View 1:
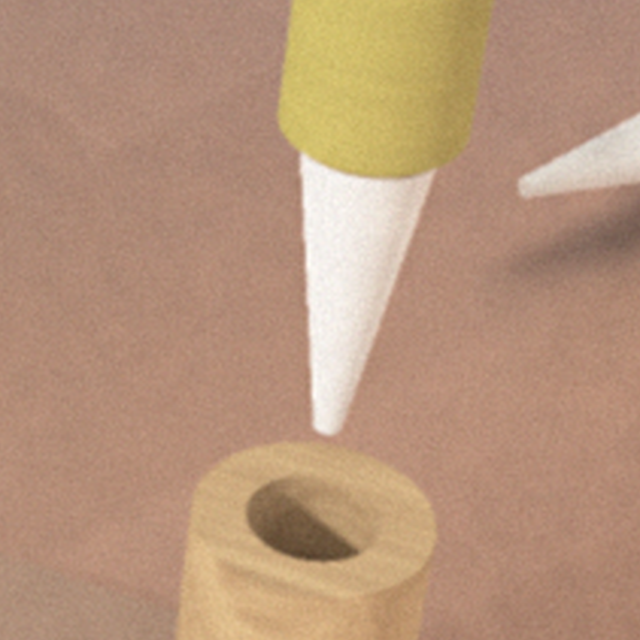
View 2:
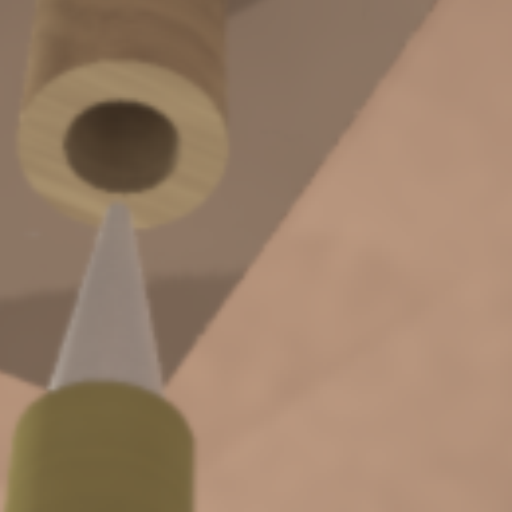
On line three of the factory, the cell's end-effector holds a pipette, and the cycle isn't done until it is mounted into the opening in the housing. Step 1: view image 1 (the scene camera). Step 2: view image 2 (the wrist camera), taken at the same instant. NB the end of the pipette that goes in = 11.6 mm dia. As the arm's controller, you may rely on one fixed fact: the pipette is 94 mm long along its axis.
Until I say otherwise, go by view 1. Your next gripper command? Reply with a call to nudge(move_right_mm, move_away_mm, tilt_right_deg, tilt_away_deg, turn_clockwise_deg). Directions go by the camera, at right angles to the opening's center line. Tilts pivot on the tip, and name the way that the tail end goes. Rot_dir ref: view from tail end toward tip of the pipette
nudge(0.0, 0.0, 0, 0, 0)
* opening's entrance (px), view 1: x=313, y=518
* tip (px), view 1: x=327, y=425
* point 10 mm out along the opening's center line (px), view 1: x=327, y=430
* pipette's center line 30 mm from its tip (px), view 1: x=371, y=137
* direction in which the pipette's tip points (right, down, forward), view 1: [-0.01, 0.76, 0.65]
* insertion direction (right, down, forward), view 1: [-0.01, 0.76, 0.65]
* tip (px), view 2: x=118, y=212
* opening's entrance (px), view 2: x=122, y=147
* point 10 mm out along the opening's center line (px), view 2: x=118, y=208
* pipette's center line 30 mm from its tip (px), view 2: x=104, y=435
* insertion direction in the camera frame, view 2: [0.04, -0.52, 0.85]
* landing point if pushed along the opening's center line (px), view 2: x=122, y=147
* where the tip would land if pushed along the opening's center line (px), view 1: x=313, y=518
